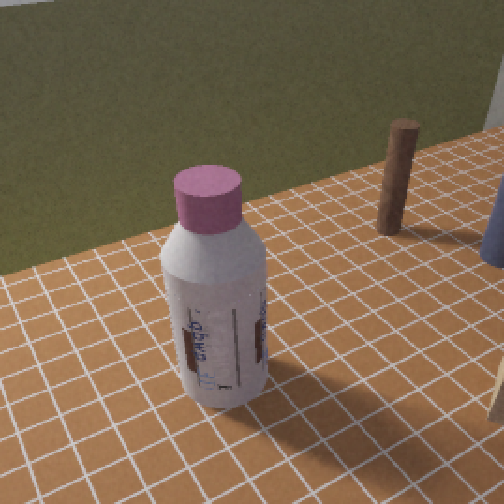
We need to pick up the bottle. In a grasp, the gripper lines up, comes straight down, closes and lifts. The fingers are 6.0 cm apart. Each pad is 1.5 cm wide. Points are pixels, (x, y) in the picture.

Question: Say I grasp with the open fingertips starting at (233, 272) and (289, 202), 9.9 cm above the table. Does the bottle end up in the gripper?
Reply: No
